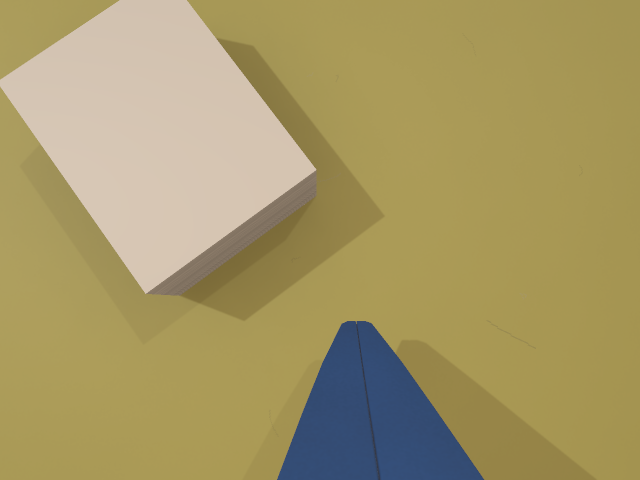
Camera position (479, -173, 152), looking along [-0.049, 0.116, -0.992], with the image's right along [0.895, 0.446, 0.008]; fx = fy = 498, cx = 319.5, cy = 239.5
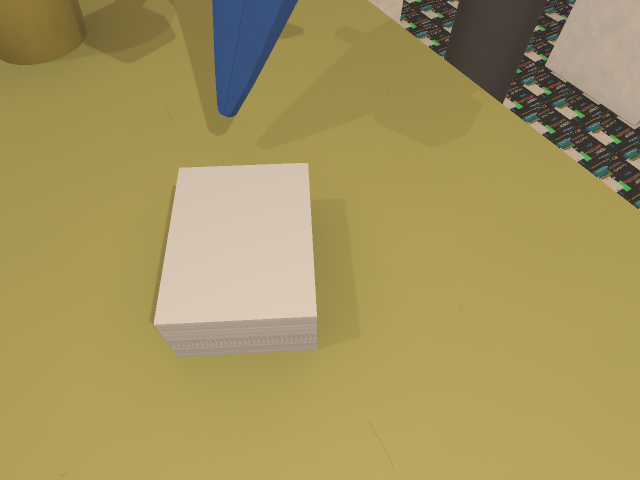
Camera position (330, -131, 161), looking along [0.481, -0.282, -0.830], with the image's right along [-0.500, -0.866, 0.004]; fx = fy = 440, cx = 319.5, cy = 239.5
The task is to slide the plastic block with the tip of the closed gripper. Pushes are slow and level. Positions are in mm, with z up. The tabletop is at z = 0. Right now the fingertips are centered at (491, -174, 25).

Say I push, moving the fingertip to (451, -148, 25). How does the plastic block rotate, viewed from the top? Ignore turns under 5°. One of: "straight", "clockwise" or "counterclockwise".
counterclockwise

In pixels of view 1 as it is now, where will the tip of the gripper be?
(265, 169)

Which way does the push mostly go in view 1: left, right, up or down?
up

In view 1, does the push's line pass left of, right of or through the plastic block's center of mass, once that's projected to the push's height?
Right of it
